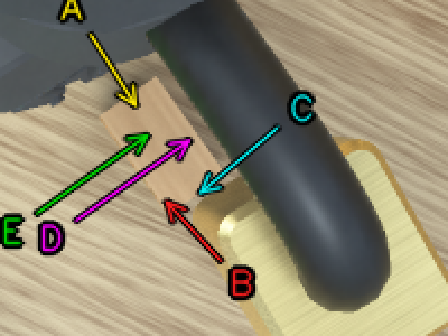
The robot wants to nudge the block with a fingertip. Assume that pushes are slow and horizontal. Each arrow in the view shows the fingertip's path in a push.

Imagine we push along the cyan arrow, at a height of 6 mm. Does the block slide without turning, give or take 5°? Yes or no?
No
